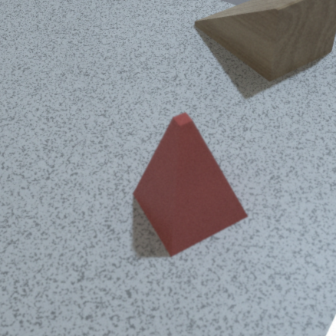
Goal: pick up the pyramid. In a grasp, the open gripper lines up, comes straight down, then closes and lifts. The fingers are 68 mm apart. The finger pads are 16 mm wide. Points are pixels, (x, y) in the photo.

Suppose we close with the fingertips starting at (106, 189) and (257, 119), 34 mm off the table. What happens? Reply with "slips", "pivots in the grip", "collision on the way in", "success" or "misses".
success
